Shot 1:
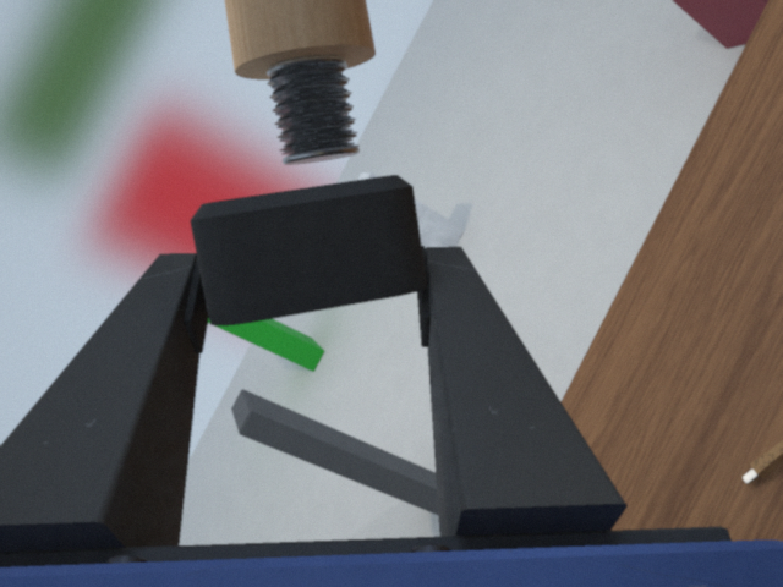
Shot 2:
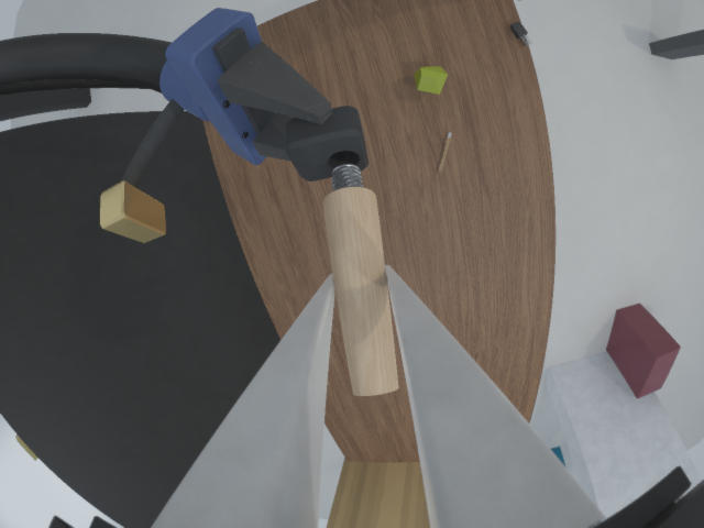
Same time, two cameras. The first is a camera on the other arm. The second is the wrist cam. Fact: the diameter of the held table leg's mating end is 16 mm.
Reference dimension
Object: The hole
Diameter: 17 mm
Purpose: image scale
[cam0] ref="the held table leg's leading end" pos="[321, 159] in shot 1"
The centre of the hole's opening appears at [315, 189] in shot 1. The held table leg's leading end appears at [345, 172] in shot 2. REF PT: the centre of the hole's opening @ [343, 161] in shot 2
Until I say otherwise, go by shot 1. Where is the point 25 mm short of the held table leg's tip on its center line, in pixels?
[299, 26]

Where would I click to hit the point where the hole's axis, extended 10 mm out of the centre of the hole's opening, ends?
[306, 138]

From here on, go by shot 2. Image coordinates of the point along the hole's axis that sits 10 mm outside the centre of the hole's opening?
[345, 176]

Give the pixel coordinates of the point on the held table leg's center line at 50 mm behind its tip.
[357, 261]

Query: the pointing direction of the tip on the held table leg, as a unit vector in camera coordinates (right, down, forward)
[-0.14, -0.95, 0.27]

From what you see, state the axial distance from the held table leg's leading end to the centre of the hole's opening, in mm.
5.7 mm

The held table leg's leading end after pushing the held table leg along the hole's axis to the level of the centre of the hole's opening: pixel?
[344, 163]

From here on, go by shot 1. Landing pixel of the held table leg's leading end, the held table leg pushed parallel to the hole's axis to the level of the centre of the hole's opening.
[326, 188]

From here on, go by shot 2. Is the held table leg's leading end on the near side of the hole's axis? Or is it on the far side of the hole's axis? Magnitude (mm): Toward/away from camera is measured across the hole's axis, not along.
far side, 2.2 mm
